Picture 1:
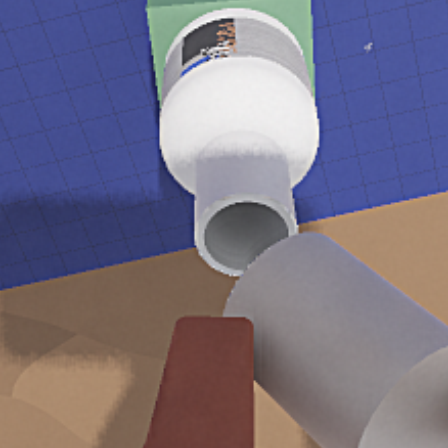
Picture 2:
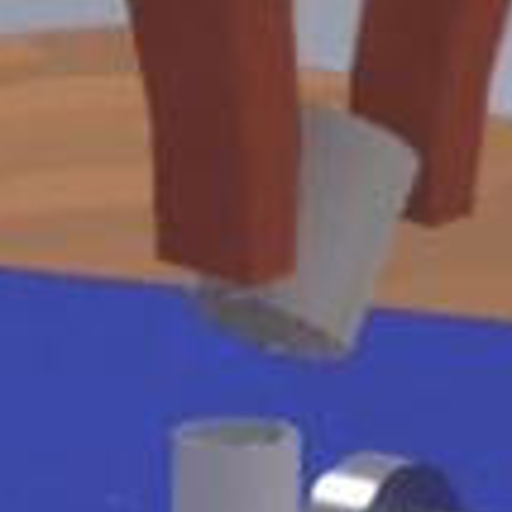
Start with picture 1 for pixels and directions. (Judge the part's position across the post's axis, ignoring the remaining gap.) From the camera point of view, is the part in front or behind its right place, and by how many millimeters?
Behind, 1.4 mm

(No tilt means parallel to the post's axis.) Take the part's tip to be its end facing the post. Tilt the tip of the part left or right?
Right

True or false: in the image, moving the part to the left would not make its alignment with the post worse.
True

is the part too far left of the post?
no

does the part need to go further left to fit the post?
yes
